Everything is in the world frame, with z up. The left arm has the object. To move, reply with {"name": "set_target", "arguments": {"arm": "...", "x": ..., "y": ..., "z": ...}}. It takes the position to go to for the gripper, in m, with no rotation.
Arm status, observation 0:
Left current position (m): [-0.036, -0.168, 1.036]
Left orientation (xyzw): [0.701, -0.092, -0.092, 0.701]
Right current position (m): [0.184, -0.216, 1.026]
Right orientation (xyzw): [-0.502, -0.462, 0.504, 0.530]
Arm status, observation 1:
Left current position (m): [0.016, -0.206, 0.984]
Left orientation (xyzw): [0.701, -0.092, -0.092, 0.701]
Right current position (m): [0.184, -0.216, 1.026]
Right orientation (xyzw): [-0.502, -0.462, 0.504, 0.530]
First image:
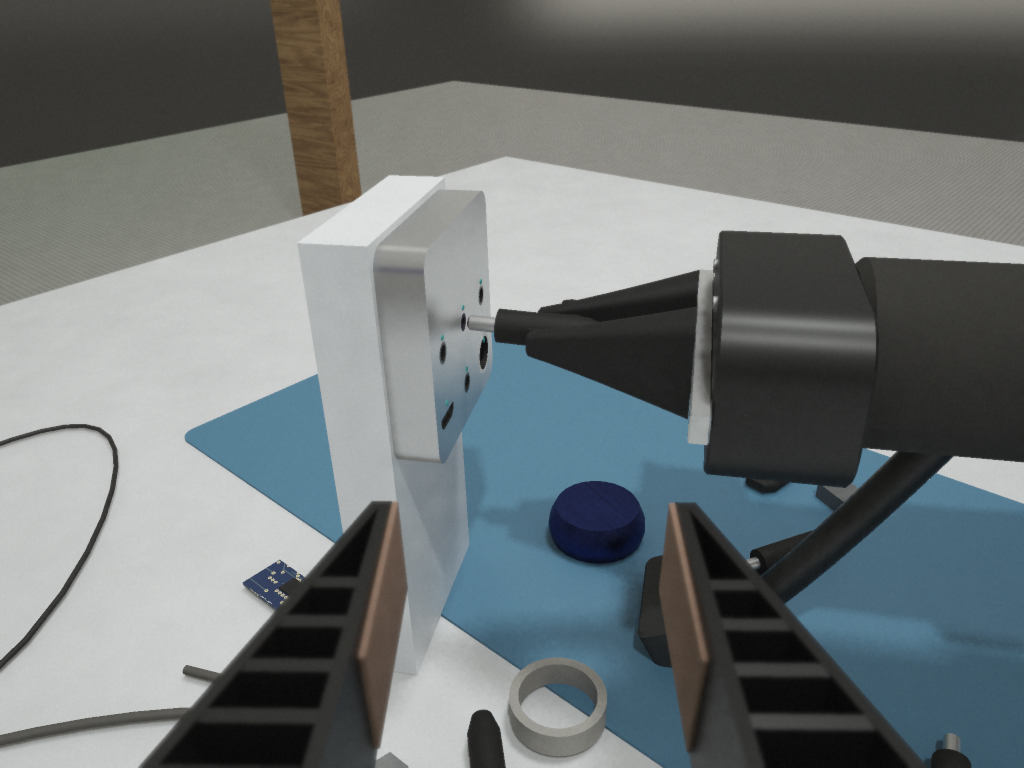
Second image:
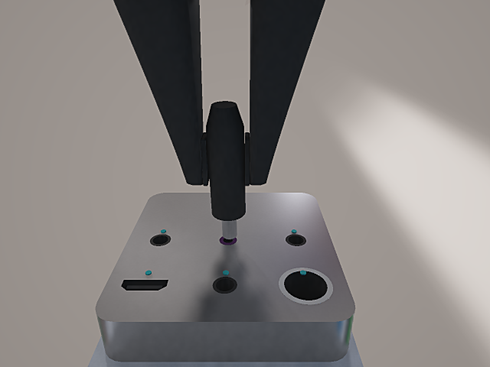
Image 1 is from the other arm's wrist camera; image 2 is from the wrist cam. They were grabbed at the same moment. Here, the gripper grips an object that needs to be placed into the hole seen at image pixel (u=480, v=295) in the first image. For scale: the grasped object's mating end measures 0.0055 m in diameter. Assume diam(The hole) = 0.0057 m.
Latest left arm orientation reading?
[0.701, -0.092, -0.092, 0.701]

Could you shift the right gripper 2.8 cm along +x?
{"name": "set_target", "arguments": {"arm": "right", "x": 0.212, "y": -0.216, "z": 1.026}}

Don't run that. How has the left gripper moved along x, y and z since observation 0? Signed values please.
[0.052, -0.038, -0.052]
